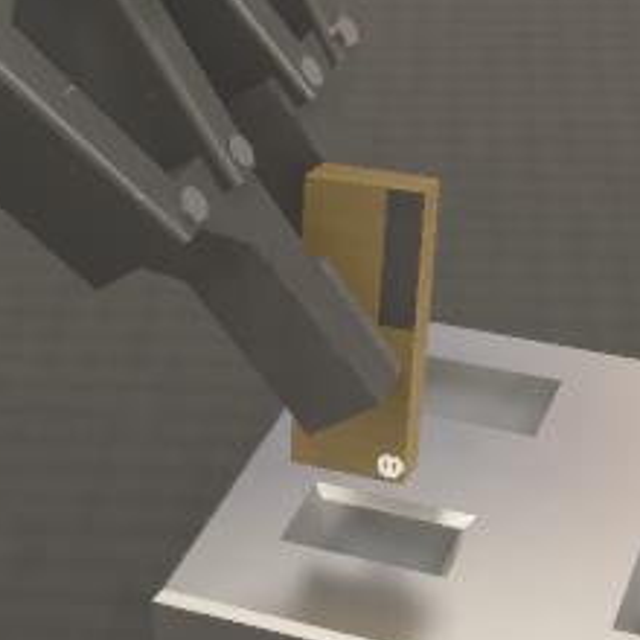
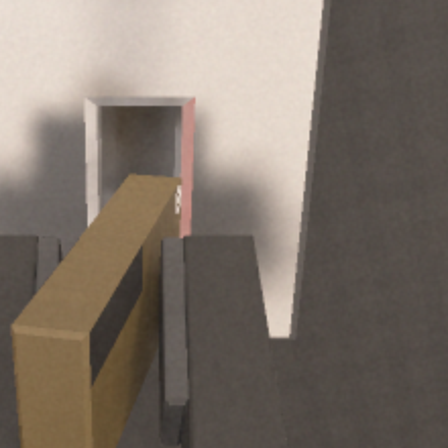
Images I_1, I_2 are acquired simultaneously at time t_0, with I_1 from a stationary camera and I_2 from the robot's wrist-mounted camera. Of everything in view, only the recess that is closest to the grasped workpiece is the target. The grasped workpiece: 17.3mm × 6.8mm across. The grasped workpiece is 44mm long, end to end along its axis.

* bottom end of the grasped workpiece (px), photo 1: [353, 466]
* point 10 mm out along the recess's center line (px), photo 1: [378, 474]
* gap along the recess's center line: 12.1 mm
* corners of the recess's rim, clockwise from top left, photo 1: [321, 489], [463, 520], [438, 569], [293, 535]
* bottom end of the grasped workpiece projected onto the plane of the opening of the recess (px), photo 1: [353, 531]
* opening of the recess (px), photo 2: [139, 187]
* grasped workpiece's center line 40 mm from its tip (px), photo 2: [65, 396]
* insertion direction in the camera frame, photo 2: [0.00, -0.45, 0.89]
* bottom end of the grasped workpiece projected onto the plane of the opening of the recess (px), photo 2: [153, 208]
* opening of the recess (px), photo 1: [378, 528]
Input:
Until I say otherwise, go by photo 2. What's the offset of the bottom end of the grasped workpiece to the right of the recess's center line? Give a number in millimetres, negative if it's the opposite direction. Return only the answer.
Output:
1.9
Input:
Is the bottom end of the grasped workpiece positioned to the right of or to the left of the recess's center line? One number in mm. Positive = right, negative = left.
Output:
1.9
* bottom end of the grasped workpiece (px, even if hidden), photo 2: [155, 237]
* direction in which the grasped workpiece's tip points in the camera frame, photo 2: [0.23, -0.45, 0.86]
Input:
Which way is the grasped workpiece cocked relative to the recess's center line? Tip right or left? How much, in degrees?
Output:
right, 13 degrees
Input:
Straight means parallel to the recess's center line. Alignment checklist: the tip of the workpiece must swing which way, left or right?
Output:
left
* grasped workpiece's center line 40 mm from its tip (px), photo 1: [371, 201]
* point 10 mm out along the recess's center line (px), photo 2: [140, 210]
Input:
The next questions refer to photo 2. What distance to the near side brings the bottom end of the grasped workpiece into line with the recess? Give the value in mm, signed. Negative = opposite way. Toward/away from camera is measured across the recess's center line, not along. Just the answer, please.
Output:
3.3
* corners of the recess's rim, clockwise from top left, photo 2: [96, 108], [183, 108], [178, 259], [99, 259]
